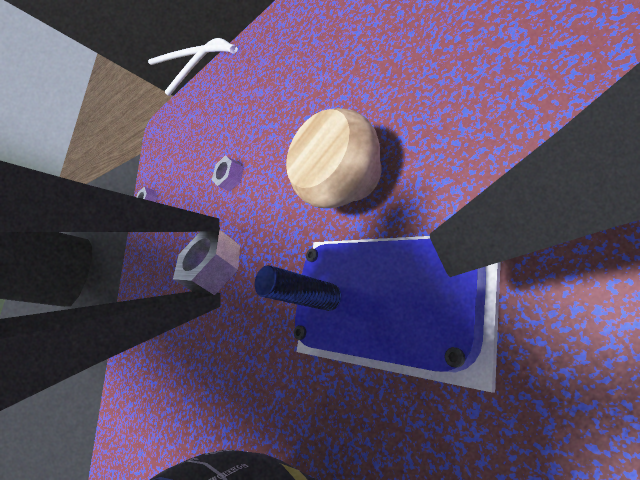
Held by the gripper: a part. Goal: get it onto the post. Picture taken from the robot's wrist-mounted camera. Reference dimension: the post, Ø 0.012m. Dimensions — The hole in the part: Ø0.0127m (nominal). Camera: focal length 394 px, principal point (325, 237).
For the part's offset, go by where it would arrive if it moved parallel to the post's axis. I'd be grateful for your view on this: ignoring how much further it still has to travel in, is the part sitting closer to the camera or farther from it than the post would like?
farther

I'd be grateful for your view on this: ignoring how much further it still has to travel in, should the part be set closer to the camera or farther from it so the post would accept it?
closer

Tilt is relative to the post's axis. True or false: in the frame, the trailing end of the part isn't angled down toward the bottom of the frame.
True

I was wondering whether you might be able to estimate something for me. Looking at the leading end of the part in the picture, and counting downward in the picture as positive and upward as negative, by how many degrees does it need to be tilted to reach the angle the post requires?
-18°
